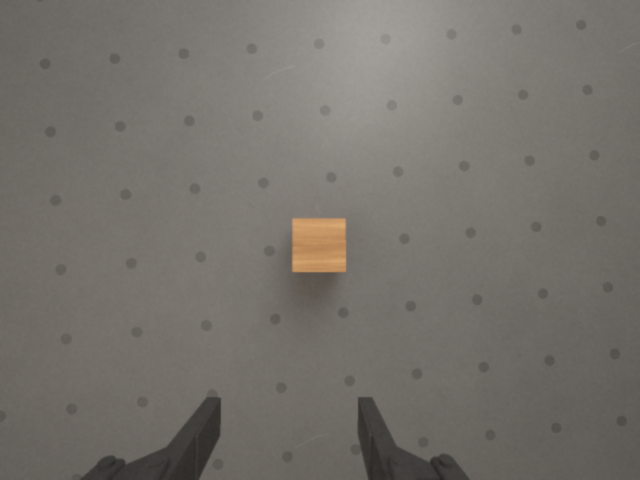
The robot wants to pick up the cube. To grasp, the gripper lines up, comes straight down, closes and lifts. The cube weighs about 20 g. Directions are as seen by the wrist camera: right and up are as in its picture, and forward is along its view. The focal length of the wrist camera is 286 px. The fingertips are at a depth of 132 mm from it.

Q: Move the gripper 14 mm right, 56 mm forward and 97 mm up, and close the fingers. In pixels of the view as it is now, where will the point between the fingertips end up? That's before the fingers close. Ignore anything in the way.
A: (319, 215)

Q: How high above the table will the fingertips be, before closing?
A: 16 mm

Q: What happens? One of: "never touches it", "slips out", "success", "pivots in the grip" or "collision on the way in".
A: success

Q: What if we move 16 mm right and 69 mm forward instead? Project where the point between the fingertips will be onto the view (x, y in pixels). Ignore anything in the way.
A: (323, 355)

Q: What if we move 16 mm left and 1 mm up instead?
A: (255, 413)
